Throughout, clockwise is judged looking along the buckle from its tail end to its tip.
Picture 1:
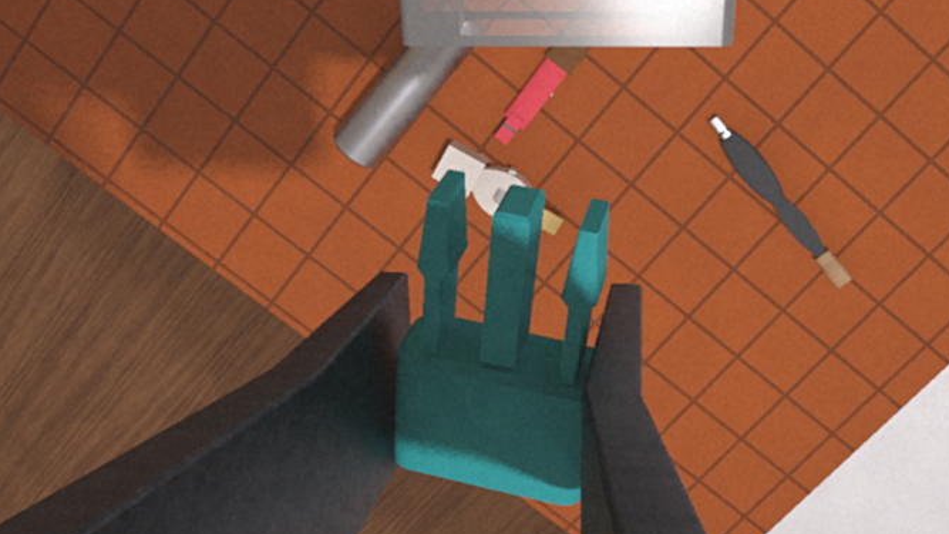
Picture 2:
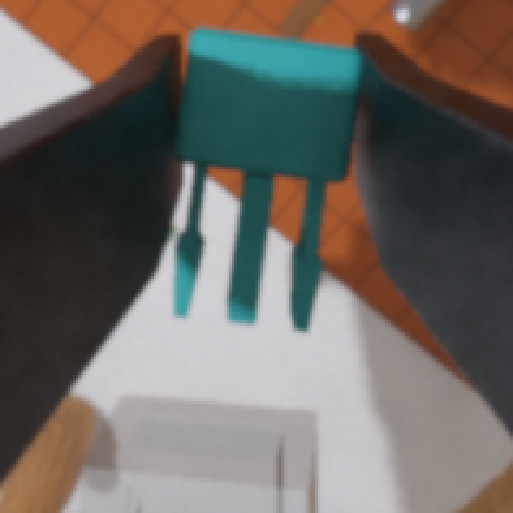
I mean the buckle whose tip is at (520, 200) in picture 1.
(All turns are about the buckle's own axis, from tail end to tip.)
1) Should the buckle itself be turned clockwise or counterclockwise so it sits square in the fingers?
Clockwise
